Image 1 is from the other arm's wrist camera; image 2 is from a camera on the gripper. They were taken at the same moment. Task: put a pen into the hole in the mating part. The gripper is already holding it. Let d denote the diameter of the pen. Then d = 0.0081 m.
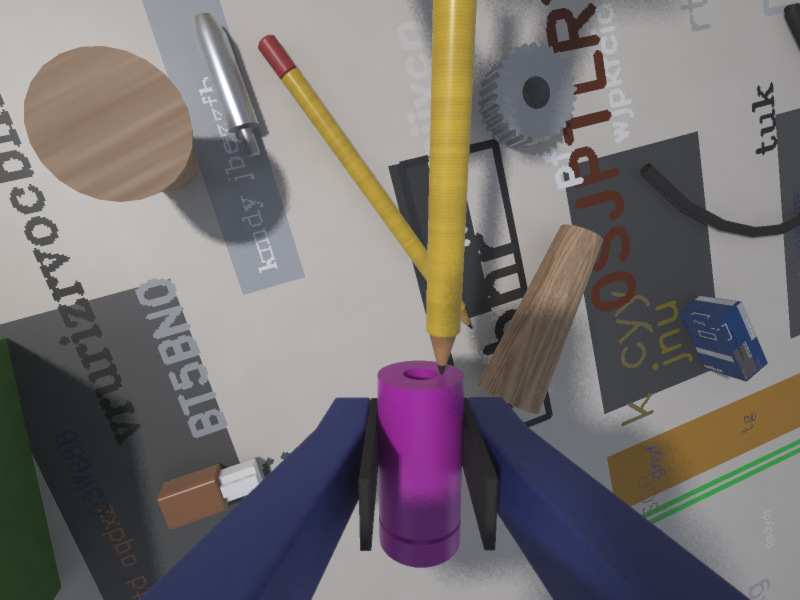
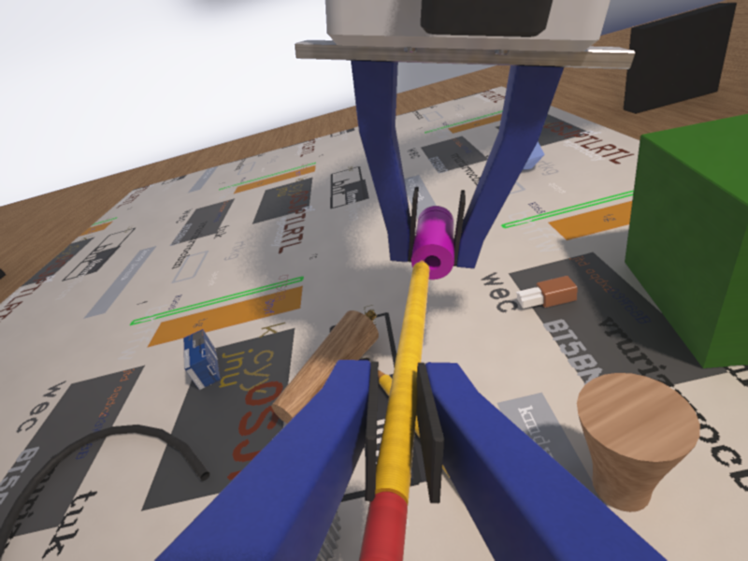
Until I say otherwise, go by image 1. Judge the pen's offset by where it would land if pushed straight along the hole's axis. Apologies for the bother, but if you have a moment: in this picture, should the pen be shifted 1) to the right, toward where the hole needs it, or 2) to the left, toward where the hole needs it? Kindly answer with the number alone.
2

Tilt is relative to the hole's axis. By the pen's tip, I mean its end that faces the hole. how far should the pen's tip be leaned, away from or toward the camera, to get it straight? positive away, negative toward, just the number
-9.7°

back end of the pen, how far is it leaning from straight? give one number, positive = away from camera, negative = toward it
-9.7°
